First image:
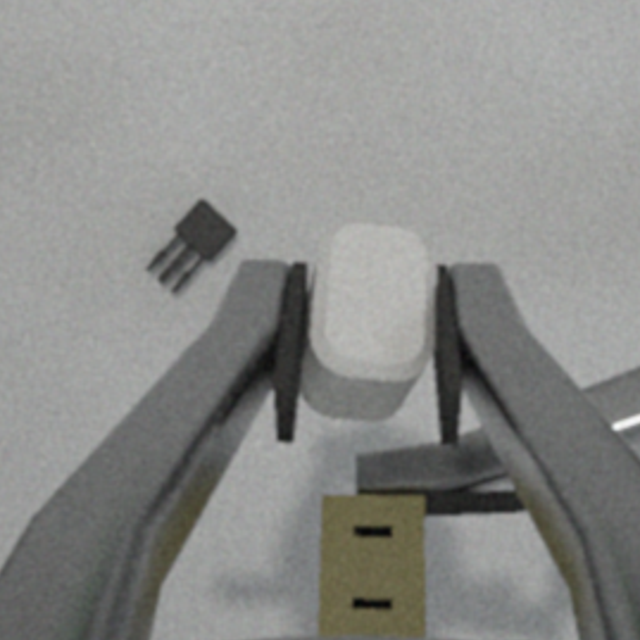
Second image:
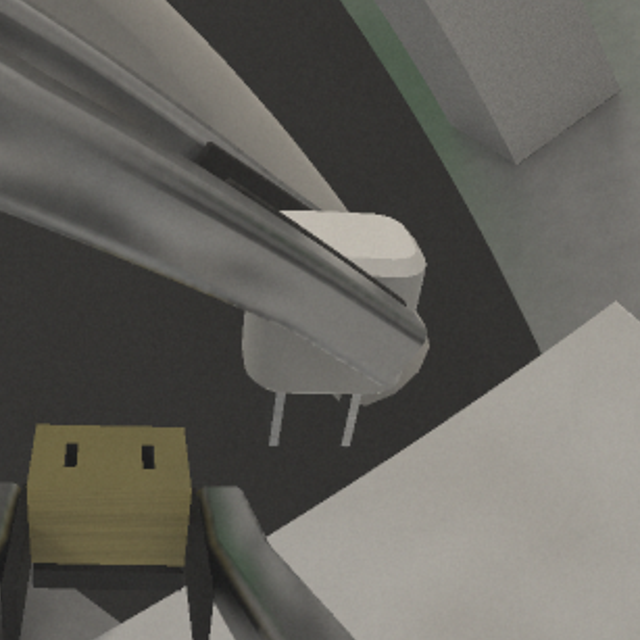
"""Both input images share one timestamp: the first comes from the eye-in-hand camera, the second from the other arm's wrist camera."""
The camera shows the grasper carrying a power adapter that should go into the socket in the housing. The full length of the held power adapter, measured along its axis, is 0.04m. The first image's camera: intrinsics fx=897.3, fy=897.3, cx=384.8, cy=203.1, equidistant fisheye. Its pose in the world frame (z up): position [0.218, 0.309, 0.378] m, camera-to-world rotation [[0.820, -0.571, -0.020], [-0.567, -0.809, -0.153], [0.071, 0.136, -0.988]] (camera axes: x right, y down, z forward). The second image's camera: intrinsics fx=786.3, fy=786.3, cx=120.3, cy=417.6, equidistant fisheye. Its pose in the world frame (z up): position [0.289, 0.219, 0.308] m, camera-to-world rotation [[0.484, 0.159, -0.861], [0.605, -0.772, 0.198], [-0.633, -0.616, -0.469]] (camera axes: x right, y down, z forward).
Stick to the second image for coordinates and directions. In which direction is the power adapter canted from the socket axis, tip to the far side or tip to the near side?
far side

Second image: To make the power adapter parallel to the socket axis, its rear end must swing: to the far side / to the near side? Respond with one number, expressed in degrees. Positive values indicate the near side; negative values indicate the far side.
-8.8

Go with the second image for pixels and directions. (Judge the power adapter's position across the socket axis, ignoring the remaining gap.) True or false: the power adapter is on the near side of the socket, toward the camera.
False

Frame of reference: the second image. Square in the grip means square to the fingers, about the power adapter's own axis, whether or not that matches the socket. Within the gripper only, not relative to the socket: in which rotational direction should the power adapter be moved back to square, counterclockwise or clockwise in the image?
Counterclockwise

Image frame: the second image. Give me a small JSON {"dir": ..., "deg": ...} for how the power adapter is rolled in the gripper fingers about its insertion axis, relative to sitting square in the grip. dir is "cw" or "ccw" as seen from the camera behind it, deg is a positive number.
{"dir": "cw", "deg": 2.7}

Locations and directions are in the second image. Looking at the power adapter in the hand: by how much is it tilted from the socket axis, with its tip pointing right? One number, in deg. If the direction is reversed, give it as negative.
1.2

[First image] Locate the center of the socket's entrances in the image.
(372, 567)

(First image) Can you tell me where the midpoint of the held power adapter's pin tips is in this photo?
(342, 380)

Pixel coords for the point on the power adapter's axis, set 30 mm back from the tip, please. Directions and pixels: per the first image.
(367, 317)

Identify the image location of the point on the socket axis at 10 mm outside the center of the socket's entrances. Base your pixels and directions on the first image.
(372, 557)

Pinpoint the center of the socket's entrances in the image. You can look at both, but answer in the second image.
(109, 455)

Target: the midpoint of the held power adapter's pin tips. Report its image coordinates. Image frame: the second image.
(306, 435)

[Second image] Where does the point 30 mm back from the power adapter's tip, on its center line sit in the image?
(331, 288)

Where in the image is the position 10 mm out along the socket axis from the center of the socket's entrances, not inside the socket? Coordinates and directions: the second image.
(110, 404)

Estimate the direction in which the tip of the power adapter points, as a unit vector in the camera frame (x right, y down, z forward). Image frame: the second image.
[0.02, 0.75, 0.66]

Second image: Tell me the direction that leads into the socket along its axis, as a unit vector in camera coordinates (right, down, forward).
[-0.02, 0.84, 0.54]

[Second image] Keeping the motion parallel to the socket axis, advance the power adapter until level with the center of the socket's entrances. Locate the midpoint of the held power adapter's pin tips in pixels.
(306, 439)

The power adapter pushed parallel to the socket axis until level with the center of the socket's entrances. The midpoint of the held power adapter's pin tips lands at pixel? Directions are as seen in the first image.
(342, 381)

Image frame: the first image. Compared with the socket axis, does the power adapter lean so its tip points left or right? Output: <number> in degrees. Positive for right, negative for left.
-8.4
